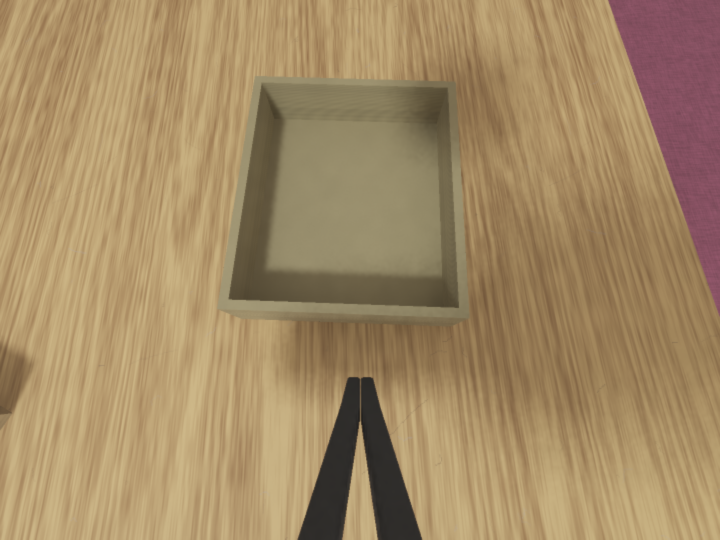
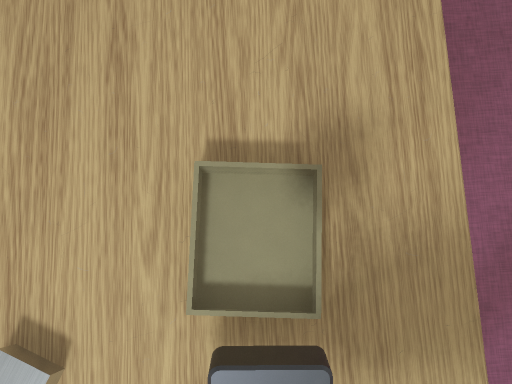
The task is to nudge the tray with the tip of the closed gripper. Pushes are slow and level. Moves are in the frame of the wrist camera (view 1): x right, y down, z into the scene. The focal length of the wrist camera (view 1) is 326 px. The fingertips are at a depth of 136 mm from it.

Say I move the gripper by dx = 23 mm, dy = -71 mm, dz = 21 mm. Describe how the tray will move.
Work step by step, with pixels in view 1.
The push goes from (360, 386) to (407, 223).
In view 1, it goes mostly up.
The center of mass is at (350, 202).
The push's line passes right of the center of mass.
Pushing up, right of the center of mass, turns it counterclockwise.
Answer: It slides, and turns counterclockwise by about 20° (seen from above).

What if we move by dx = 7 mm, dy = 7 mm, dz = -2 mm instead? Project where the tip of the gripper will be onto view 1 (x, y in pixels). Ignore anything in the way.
(376, 406)

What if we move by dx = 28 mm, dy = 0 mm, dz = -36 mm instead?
(453, 428)

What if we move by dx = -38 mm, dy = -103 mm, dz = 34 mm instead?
(287, 167)
